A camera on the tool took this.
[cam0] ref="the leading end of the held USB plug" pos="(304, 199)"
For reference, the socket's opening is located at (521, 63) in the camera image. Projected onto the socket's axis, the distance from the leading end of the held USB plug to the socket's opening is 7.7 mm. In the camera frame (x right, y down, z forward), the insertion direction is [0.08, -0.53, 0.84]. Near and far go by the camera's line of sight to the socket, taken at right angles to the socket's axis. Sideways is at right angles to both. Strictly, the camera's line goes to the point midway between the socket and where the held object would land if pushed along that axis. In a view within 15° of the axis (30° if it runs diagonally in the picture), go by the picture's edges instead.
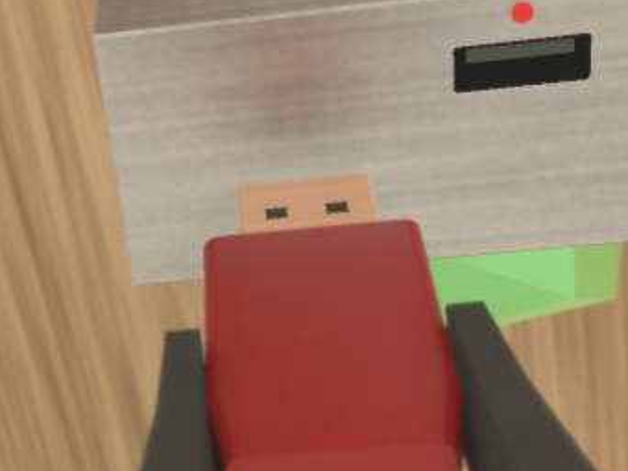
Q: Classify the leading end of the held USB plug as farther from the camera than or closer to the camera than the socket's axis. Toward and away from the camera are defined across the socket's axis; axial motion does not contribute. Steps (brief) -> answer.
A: Tip at (304, 199), socket at (521, 63)
Gap along the axis ≈ 7.7 mm
Pushed straight in, it lands at (298, 158)
Its miss has a component of 32.5 px farther from the camera
Scale that way ≈ 9.28 px/mm
Offset = 32.5 / 9.28 = 3.5 mm
Answer: Farther

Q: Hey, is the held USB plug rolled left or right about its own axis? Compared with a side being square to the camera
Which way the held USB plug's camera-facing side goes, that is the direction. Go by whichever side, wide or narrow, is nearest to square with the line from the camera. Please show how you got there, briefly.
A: Across its tip, its midline runs from (239, 205) to (370, 192)
Square to the camera, that would run from (239, 207) to (369, 190)
So it's rolled about 2° right
Answer: Right

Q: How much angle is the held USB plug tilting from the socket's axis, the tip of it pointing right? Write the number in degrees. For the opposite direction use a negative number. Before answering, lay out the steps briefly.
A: Tip at (304, 199)
30 mm back along its center line: (330, 403)
If it were straight, that would be at (330, 403)
The difference has a component of 0.0 px left
At about 13.41 px/mm, that's 0.0 / 13.41 = 0.0 mm
Its rear end leans asin(0.0 / 30) = 0° that way
Answer: 0

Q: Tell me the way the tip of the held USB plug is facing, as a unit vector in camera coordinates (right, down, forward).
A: [0.08, -0.53, 0.84]
